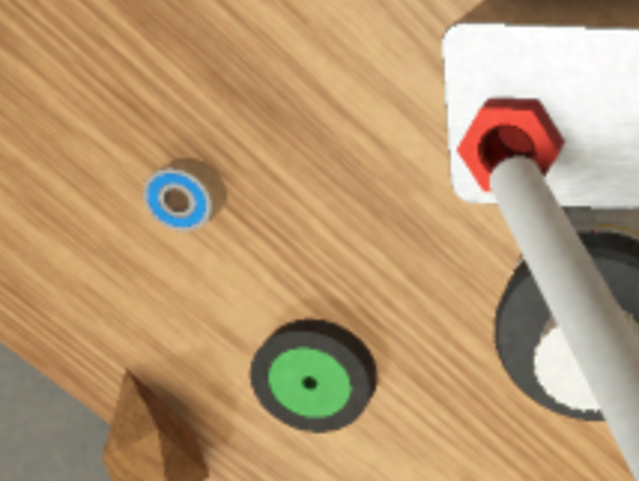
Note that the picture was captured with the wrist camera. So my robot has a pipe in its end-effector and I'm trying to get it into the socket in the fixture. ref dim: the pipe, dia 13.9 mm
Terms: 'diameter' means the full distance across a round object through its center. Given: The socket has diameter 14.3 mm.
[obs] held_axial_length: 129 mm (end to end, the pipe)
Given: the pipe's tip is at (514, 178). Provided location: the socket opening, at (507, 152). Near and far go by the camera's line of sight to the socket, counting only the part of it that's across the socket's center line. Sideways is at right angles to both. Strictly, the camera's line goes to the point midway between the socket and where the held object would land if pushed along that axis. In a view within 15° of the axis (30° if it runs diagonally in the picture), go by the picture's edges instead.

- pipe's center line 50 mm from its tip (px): (580, 300)
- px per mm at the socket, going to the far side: 3.3
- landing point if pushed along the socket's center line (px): (518, 170)
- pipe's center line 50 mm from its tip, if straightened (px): (464, 265)

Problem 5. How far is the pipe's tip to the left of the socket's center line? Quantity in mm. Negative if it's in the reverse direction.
-5

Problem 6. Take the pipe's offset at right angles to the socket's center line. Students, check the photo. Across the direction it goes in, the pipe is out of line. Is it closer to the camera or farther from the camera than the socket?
Farther

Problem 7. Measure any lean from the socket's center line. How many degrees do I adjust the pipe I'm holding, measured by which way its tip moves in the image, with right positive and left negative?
32°

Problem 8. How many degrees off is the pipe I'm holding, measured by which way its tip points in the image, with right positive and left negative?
-32°
